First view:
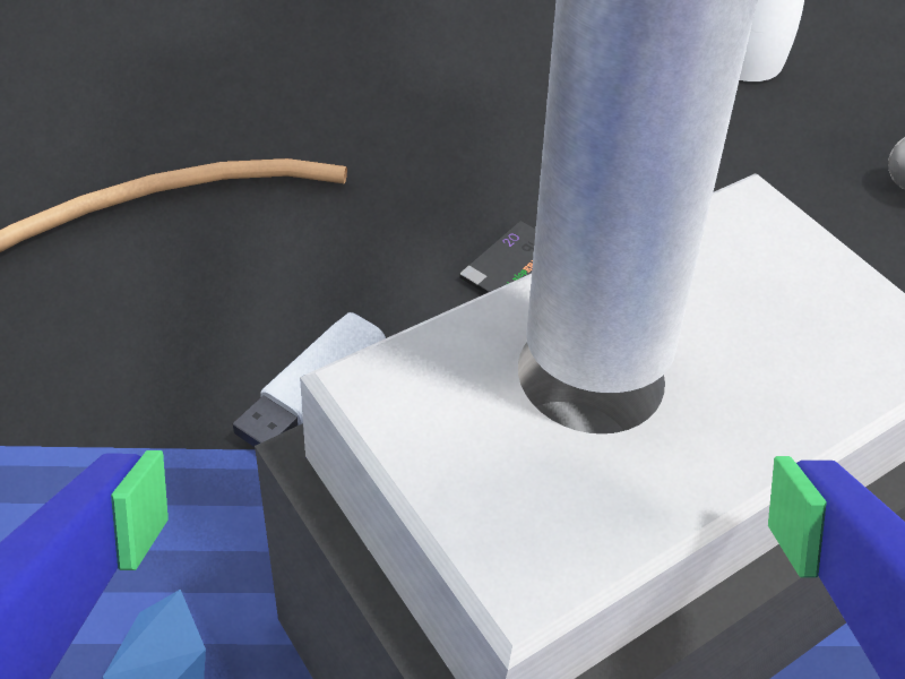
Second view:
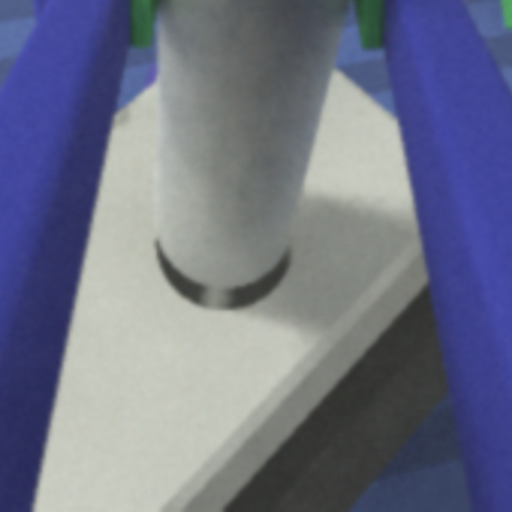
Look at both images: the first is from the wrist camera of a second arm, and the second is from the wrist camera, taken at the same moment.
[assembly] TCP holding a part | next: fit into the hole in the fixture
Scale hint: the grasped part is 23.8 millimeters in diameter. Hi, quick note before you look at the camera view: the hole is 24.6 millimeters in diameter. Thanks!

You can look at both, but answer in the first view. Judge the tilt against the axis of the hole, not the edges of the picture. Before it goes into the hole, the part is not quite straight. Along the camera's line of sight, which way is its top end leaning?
Away from the camera
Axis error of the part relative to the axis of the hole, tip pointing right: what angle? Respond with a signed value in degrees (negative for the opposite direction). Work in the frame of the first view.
4
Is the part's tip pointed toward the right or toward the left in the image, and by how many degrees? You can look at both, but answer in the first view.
Toward the right, 4°
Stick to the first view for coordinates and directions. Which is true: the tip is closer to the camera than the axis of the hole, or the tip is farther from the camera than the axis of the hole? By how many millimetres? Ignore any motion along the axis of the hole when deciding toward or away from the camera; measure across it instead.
Closer, 0.1 mm
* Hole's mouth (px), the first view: (591, 373)
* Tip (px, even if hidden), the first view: (599, 344)
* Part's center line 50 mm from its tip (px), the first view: (644, 63)
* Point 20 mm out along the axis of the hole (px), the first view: (613, 290)
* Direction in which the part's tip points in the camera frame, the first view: [-0.01, 0.72, 0.70]
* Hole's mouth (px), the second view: (224, 240)
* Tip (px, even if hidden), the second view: (223, 219)
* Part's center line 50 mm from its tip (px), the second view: (241, 82)
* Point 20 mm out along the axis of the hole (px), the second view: (223, 186)
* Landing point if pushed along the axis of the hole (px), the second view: (224, 239)
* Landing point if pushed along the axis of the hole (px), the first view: (592, 374)
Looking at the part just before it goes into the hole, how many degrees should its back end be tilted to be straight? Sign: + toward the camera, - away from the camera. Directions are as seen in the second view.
-4°
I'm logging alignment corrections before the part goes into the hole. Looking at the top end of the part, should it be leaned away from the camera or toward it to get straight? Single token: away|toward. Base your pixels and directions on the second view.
away
